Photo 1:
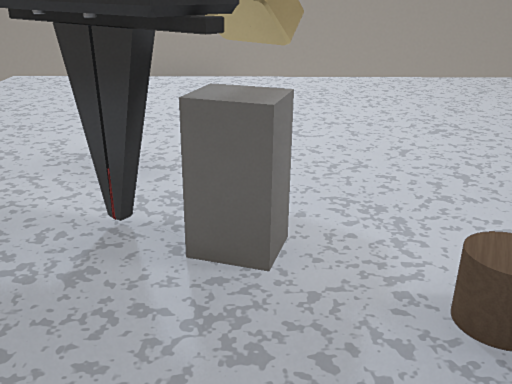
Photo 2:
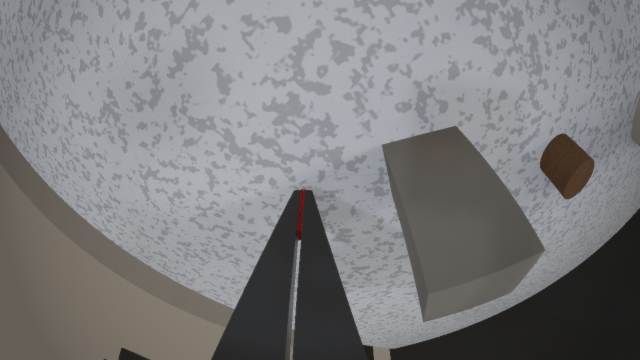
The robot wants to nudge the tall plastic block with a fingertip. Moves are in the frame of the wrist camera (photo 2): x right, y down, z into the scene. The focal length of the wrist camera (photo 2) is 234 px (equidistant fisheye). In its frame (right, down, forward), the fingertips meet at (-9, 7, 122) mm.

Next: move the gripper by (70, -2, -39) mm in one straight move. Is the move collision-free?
No
